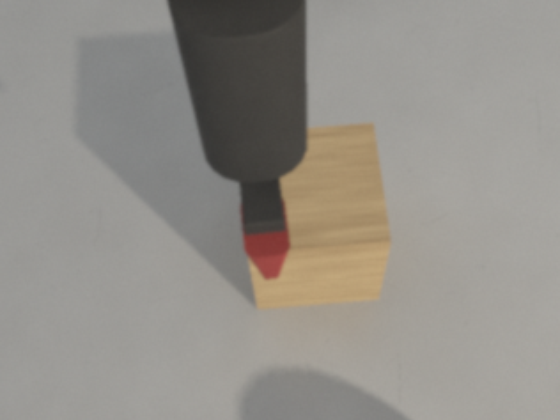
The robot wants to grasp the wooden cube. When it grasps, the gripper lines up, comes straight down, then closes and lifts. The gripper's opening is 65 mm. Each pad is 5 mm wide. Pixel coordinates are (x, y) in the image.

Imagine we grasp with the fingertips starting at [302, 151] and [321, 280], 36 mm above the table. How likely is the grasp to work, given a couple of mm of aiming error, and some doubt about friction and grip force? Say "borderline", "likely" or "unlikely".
likely
